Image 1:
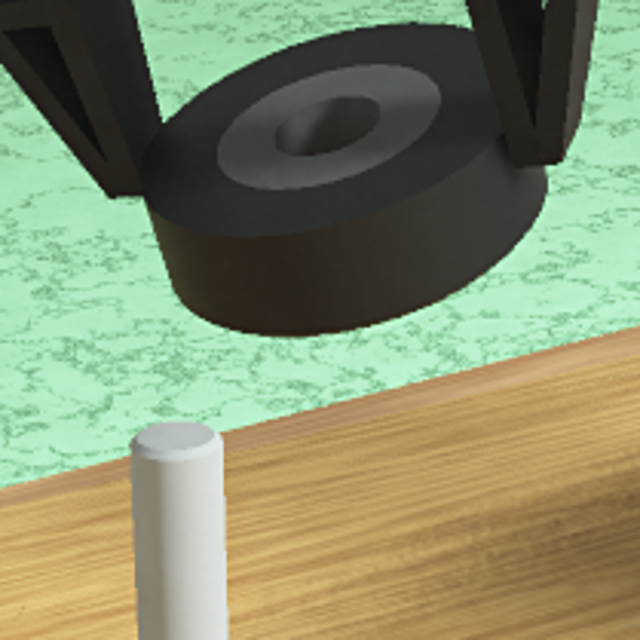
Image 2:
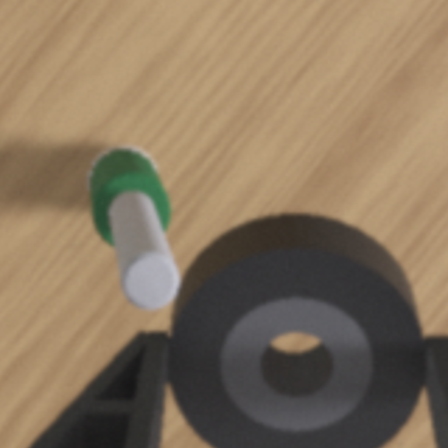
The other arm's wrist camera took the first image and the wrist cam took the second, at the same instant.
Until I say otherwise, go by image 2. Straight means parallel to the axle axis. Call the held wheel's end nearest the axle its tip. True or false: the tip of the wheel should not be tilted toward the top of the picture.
True

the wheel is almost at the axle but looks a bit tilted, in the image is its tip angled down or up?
its tip is angled up.
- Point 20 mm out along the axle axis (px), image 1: (168, 235)
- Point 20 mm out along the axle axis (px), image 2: (159, 315)
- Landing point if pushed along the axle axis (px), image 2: (269, 284)
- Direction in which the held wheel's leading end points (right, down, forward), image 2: [0.03, -0.30, 0.95]
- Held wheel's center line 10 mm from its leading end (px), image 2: (296, 361)
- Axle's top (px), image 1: (175, 435)
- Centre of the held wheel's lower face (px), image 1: (356, 231)

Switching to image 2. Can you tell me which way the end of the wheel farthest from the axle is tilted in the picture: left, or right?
Left

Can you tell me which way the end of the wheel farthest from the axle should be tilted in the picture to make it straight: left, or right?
Right

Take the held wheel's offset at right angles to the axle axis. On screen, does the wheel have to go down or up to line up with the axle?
Up
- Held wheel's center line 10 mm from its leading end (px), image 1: (329, 134)
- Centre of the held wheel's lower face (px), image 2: (294, 321)
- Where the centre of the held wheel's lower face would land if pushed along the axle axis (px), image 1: (357, 460)
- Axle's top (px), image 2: (150, 282)
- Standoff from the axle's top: 22.1 mm

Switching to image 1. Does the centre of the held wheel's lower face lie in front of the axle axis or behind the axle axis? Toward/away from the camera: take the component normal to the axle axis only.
In front

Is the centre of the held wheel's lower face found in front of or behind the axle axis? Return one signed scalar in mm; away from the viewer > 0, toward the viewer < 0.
-7.6

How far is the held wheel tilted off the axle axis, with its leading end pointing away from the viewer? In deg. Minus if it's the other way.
12
